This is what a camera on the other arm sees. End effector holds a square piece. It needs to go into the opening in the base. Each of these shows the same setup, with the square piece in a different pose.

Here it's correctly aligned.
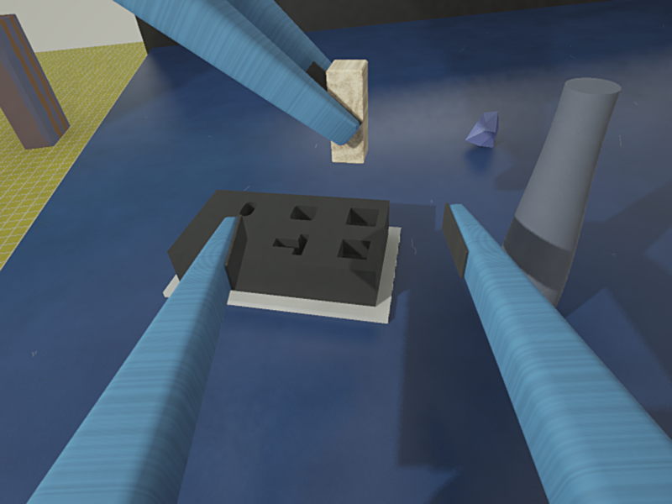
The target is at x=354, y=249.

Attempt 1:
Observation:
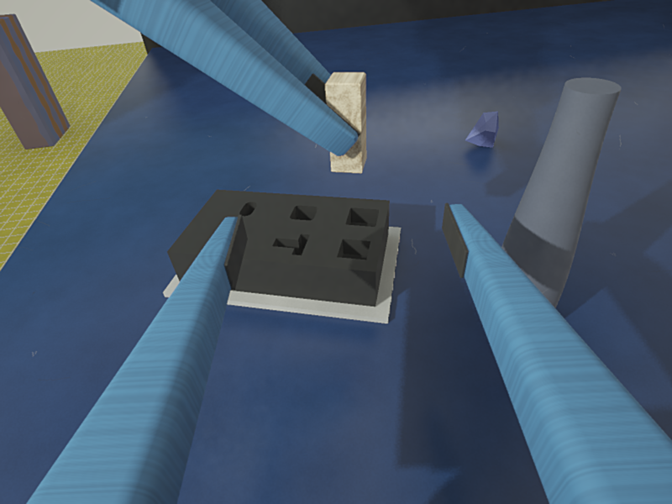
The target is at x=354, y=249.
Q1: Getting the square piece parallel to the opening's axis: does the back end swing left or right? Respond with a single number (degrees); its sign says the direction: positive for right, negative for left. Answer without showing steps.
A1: 0

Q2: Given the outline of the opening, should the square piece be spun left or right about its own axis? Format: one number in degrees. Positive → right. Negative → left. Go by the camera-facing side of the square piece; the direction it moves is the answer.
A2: 0

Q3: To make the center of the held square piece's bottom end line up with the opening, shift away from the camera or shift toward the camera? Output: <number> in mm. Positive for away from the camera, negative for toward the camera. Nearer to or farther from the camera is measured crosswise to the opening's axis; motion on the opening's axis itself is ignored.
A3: -0.1
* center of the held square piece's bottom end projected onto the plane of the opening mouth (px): x=352, y=248

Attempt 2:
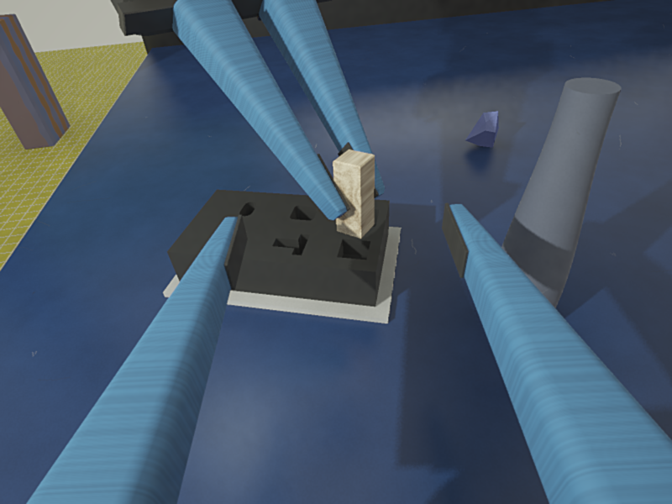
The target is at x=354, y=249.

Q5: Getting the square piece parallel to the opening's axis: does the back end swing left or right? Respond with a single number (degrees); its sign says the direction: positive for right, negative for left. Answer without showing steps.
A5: 0

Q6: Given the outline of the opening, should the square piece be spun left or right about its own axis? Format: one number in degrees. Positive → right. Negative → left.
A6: +20

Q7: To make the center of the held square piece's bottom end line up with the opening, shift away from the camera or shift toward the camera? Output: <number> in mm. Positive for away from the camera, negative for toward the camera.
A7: +2.2
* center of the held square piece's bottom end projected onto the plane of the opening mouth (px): x=356, y=251

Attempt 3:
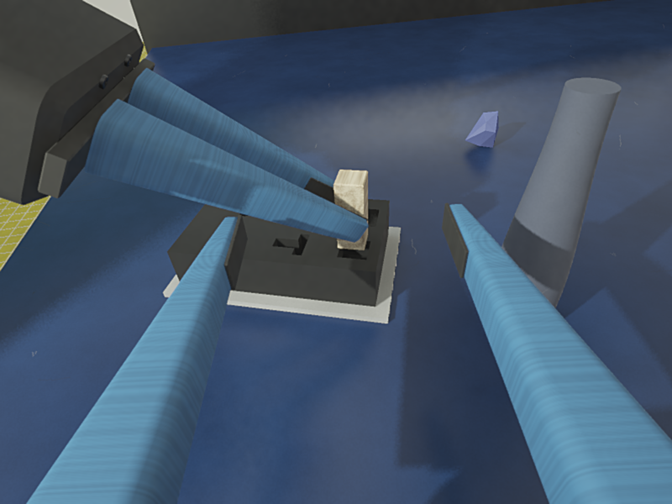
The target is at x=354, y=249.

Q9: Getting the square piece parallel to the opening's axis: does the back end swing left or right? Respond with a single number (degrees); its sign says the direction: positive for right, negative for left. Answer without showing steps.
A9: 0

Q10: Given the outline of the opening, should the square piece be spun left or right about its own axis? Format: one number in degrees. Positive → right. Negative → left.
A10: 0

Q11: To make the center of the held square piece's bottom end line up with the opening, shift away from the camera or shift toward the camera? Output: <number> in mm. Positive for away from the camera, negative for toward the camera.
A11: -1.0
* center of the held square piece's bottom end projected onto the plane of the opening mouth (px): x=353, y=247

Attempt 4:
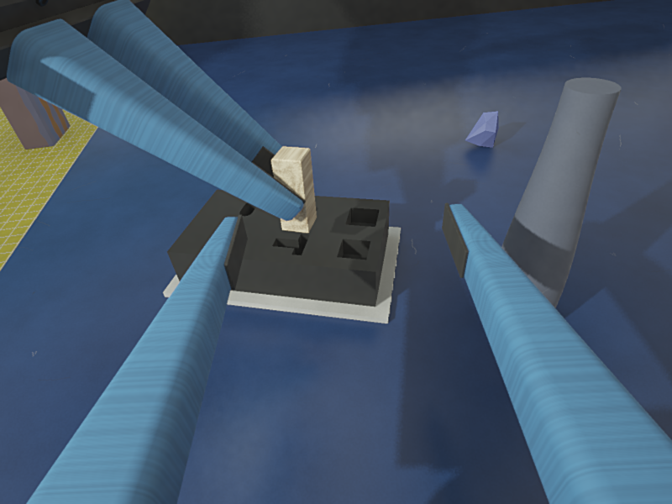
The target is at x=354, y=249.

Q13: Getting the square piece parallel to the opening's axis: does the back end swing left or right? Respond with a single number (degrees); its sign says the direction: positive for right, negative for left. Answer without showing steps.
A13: -1

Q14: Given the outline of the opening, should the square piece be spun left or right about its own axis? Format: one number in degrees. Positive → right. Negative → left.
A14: +3
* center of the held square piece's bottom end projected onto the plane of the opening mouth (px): x=303, y=251

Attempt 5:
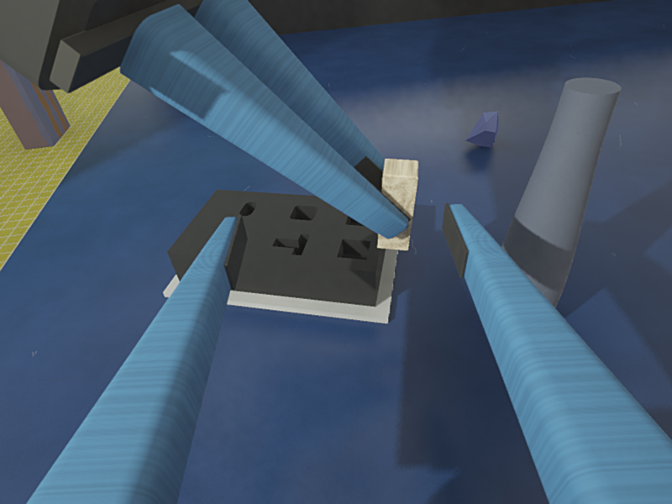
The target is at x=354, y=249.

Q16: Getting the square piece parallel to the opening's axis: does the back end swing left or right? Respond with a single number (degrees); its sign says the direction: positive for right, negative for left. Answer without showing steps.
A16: -3

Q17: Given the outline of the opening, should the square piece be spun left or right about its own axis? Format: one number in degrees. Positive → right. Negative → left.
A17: -3

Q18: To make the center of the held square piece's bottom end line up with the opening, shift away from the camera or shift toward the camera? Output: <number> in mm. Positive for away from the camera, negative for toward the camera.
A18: +17.1
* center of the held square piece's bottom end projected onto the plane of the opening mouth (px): x=392, y=269

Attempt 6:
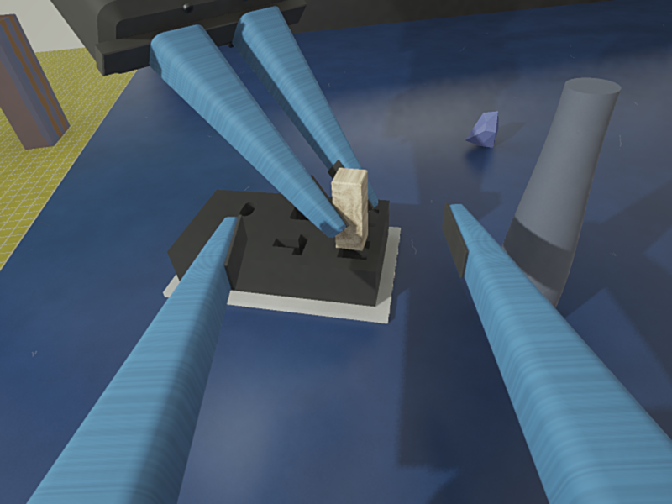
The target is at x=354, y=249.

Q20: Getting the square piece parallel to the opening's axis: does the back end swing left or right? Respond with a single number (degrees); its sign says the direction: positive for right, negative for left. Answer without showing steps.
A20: 0

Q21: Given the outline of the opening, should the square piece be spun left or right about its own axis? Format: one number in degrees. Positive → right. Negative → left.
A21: +3

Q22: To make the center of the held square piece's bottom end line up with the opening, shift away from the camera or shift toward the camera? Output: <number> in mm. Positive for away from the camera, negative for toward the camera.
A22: +1.7
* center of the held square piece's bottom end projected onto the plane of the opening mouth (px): x=352, y=250

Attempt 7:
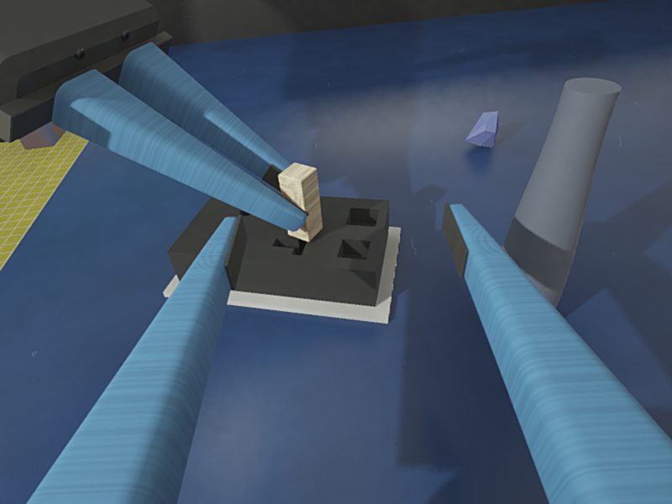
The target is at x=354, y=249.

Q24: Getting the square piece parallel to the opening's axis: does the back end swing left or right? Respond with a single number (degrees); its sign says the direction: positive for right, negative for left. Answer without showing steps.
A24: 0

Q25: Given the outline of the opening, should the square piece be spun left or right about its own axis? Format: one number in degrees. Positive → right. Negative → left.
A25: +20

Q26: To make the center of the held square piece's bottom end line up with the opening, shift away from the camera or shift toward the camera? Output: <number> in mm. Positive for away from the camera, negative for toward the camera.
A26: -17.3
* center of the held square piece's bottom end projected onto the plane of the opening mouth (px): x=306, y=234
